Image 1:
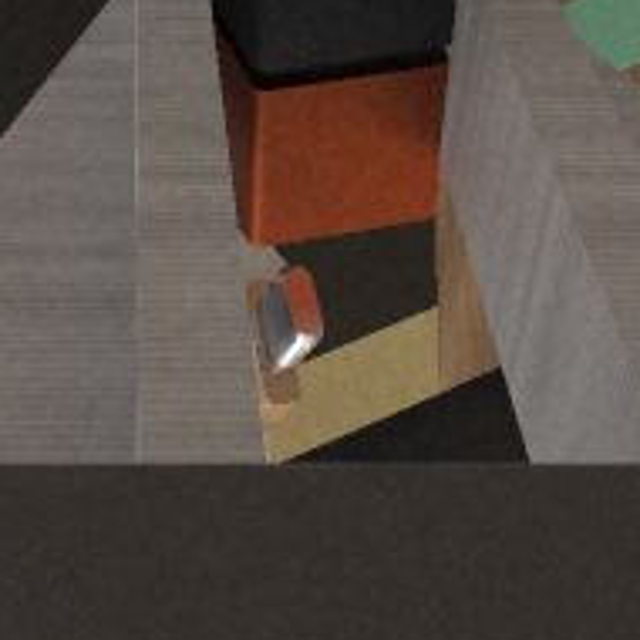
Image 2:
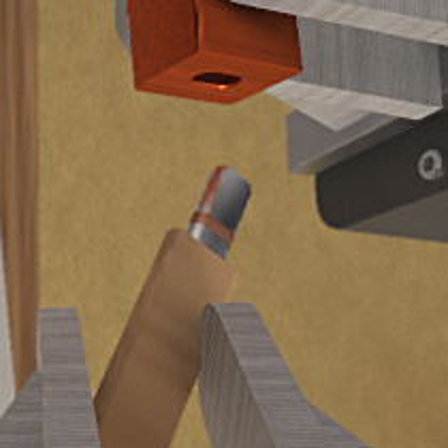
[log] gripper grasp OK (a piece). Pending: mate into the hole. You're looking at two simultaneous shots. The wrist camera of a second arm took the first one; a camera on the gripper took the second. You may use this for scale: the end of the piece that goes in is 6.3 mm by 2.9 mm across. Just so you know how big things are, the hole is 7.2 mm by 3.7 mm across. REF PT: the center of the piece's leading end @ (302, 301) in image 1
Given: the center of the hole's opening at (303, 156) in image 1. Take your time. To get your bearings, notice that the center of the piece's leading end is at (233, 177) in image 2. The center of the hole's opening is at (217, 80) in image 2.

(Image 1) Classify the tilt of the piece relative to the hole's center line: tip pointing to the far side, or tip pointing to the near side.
near side
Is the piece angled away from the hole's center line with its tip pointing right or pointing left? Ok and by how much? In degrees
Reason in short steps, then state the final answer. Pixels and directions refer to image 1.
Tip at (302, 301)
10 mm back along its center line: (276, 334)
If it were straight, that would be at (297, 395)
The difference has a component of 24.7 px left
At about 12.23 px/mm, that's 24.7 / 12.23 = 2.0 mm
Its back end leans asin(2.0 / 10) = 12° that way, so its tip points right
So: 12° right
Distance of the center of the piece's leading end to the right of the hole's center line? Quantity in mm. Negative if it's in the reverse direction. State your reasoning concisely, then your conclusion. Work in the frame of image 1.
Tip at (302, 301), hole at (303, 156)
Gap along the axis ≈ 13.1 mm
Pushed straight in, it lands at (309, 166)
Its miss has a component of 7.3 px right
Scale that way ≈ 13.53 px/mm
Offset = 7.3 / 13.53 = 0.5 mm
So: +0.5
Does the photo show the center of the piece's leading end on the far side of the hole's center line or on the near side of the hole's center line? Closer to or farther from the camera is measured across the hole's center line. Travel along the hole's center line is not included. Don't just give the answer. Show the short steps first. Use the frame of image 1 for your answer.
Image 1: tip at (302, 301), hole at (303, 156)
Image 2: tip at (233, 177), hole at (217, 80)
Let g be the gap along the axis, d the offset away from image 1's camera, and s the offset to the right in image 1
s ≈ 0.5 mm
In image 1 it looks 11.1 mm out along the axis: 0.79 g - 0.61 d = 11.1
In image 2 it looks 0.8 mm across the axis (right is positive): -0.93 d - 0.37 s = 0.8
Solving: g = 13.2 mm, d = -1.1 mm
So: near side
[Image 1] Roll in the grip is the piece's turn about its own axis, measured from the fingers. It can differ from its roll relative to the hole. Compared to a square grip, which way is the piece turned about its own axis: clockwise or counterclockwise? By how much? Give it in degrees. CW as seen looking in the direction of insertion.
31° clockwise
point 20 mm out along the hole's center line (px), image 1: (293, 356)
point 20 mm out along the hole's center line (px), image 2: (231, 229)
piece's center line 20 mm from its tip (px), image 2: (179, 306)
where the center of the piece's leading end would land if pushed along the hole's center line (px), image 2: (223, 81)
